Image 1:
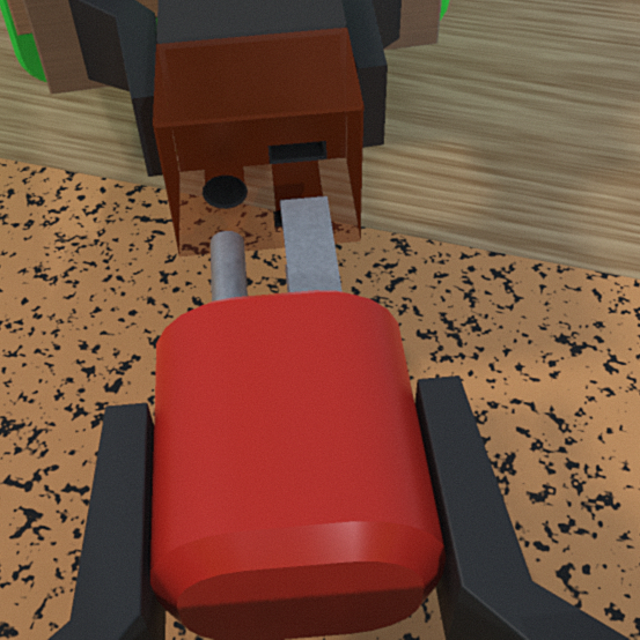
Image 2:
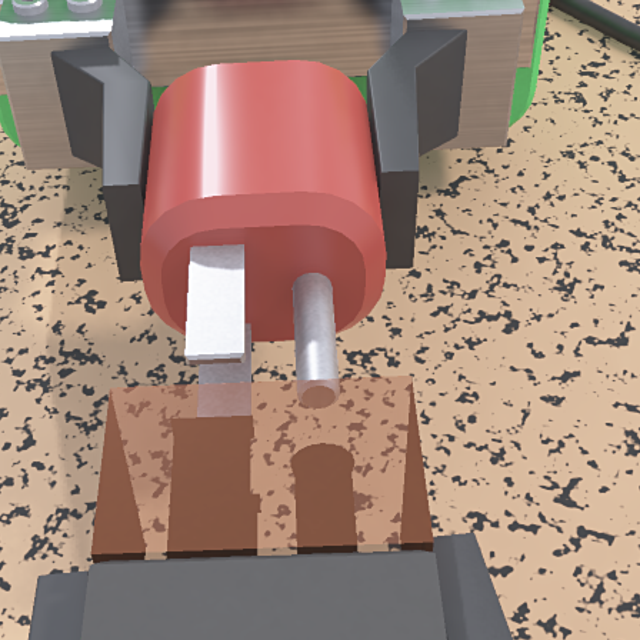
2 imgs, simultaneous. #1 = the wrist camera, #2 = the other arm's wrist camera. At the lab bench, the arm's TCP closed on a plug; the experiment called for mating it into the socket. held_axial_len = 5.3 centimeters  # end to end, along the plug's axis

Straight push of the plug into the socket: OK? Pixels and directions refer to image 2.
Yes. It's lined up and straight, so push it straight in.
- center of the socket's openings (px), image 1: (264, 188)
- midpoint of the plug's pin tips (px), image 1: (268, 236)
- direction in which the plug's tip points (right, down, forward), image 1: [-0.06, -0.75, 0.66]
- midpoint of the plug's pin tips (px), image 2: (265, 399)
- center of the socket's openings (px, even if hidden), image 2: (266, 466)
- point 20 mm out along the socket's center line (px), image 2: (265, 333)
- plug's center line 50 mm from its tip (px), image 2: (261, 139)
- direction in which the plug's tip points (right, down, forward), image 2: [0.01, 0.75, -0.66]
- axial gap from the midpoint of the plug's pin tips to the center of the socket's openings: 0.97 cm
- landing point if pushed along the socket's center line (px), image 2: (266, 467)
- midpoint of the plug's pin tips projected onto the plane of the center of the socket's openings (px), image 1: (264, 190)
